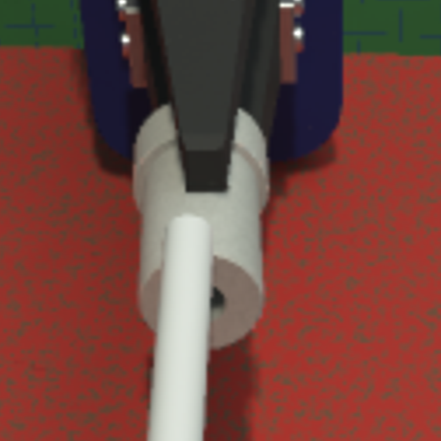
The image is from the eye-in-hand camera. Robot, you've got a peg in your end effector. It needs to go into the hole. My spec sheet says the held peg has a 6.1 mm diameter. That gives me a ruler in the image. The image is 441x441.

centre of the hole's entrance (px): (201, 303)
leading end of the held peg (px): (189, 229)
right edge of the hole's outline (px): (226, 303)
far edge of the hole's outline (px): (201, 323)
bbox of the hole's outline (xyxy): [176, 283, 226, 322]
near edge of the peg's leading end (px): (189, 215)
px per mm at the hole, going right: 7.9
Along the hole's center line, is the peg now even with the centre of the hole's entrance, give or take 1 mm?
yes
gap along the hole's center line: 0.0008 m
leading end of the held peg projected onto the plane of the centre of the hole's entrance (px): (189, 225)
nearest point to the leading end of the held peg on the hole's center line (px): (201, 307)
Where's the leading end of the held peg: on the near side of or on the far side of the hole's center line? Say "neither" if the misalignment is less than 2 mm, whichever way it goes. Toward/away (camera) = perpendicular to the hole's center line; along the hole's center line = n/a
near side
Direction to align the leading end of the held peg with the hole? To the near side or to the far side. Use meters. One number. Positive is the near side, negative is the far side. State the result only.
-0.0120
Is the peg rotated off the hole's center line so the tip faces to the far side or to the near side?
near side
